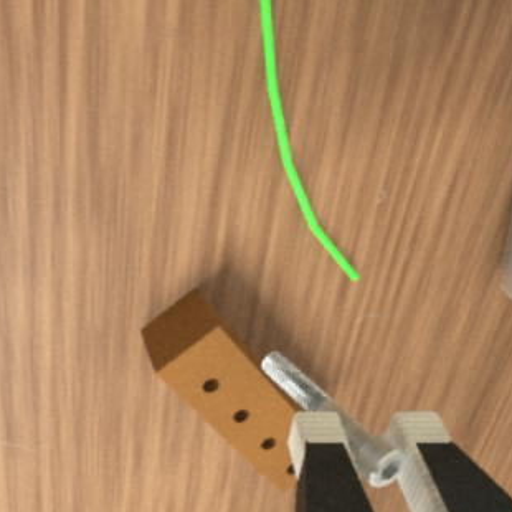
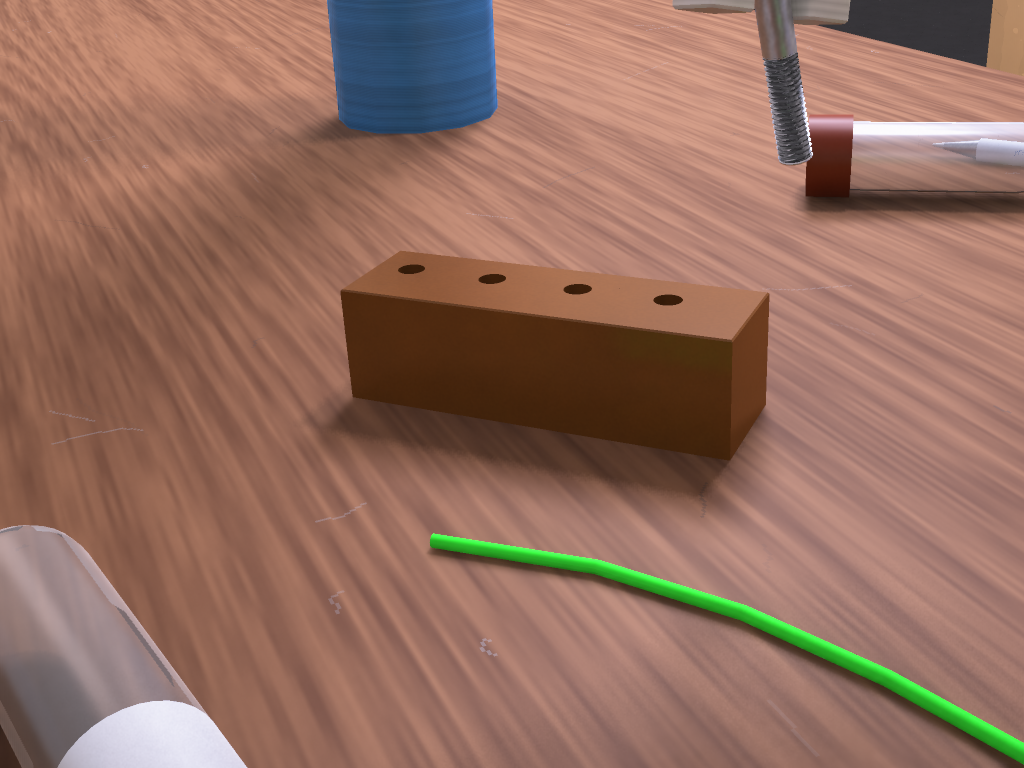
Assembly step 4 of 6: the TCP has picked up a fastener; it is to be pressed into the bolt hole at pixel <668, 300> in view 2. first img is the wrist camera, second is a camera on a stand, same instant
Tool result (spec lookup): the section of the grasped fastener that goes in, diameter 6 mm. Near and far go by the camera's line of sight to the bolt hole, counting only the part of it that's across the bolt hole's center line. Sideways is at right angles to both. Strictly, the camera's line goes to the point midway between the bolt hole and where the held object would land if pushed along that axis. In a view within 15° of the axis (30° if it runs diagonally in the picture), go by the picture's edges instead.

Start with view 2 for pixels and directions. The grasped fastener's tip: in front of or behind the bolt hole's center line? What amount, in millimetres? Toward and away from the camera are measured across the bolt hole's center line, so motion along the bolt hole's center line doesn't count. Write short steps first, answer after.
View 2: tip at [795, 158], bolt hole at [668, 300]
View 1: tip at [271, 361], bolt hole at [211, 385]
Let g be the gap along the axis, d the offset away from view 2's camera, and s the offset to the right in view 2
s ≈ 23.7 mm
In view 2 it looks 24.4 mm out along the axis: 0.93 g + 0.37 d - 0.02 s = 24.4
In view 1 it looks 16.3 mm across the axis (right is positive): -0.86 d - 0.51 s = 16.3
Solving: g = 39.9 mm, d = -33.0 mm
=> 33.0 mm in front
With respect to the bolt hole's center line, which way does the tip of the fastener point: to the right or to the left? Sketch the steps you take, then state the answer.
Tip at [795, 158]
20 mm back along its center line: [779, 49]
If it were straight, that would be at [800, 42]
The difference has a component of 21.8 px to the left
At about 6.1 px/mm, that's 21.8 / 6.1 = 3.6 mm
Its tail end leans asin(3.6 / 20) = 10° that way, so its tip points to the right
=> Right
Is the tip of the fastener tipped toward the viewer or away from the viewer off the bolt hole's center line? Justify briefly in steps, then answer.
If it were straight, the fastener would be seen about 74° from end-on
It's seen about 66° from end-on
Its tail end leans 74 - 66 = 8° toward the viewer, so its tip points away from the viewer
=> Away
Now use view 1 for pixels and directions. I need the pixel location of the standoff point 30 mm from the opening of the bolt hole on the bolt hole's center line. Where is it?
[242, 449]
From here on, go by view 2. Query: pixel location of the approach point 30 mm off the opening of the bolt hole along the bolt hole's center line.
[667, 162]
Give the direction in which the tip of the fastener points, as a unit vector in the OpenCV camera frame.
[0.25, 0.83, 0.51]
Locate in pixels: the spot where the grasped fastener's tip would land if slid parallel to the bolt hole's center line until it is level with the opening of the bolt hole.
[787, 367]
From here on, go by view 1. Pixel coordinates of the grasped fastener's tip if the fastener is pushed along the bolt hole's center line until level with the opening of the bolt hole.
[218, 284]
